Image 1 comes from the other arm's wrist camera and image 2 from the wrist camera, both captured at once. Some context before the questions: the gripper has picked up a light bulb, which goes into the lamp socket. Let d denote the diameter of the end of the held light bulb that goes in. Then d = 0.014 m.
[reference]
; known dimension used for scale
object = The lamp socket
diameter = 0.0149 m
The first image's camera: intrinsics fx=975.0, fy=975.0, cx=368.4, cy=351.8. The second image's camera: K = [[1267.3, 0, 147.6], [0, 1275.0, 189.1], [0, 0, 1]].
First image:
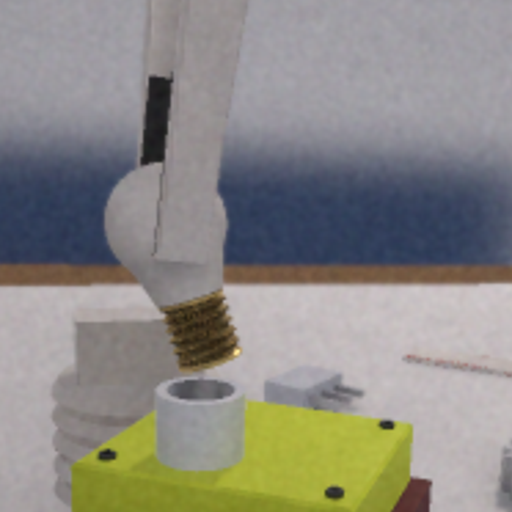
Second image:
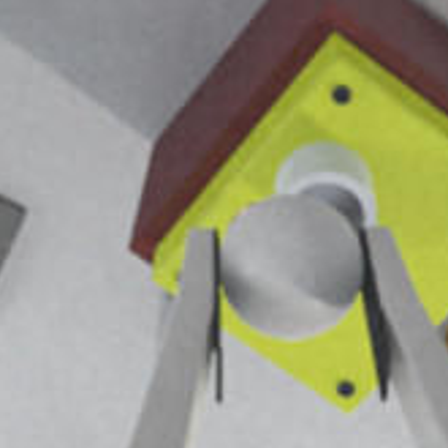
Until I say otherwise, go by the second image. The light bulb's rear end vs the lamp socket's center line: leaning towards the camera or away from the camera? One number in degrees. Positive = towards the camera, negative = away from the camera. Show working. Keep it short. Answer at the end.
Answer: Leading end at [261, 236]
30 mm back along its center line: [291, 267]
If it were straight, that would be at [259, 317]
The difference has a component of 44.1 px towards the camera
At about 5.45 px/mm, that's 44.1 / 5.45 = 8.1 mm
Its rear end leans asin(8.1 / 30) = 16° that way, so its leading end points away from the camera
Answer: 16
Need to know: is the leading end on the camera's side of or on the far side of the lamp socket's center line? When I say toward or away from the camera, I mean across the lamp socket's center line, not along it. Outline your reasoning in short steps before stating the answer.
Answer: The second image: leading end at [261, 236], lamp socket at [325, 218]
The first image: leading end at [211, 361], lamp socket at [201, 389]
Let g be the gap along the axis, d the offset away from the second image's camera, and s the offset to the right in the second image
s ≈ -12.1 mm
In the second image it looks 2.5 mm out along the axis: 0.42 g + 0.9 d + 0.05 s = 2.5
In the first image it looks 5.6 mm out along the axis: 0.95 g + 0.08 d + 0.31 s = 5.6
Solving: g = 9.9 mm, d = -1.2 mm
Answer: camera's side
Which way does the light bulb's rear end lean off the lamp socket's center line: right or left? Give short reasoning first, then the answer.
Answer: Leading end at [261, 236]
30 mm back along its center line: [291, 267]
If it were straight, that would be at [259, 317]
The difference has a component of 33.6 px right
At about 6.16 px/mm, that's 33.6 / 6.16 = 5.5 mm
Its rear end leans asin(5.5 / 30) = 11° that way, so its leading end points left
Answer: right
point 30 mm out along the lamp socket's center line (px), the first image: [202, 253]
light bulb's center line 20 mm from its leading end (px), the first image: [180, 267]
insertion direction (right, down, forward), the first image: [-0.05, 0.96, 0.28]
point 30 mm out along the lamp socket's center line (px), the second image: [331, 293]
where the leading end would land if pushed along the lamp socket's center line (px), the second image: [262, 213]
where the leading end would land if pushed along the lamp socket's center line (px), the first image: [210, 408]
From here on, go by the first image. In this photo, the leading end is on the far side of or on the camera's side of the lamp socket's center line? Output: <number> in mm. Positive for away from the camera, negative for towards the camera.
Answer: -12.0
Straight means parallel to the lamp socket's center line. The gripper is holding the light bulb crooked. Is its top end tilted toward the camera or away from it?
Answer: away
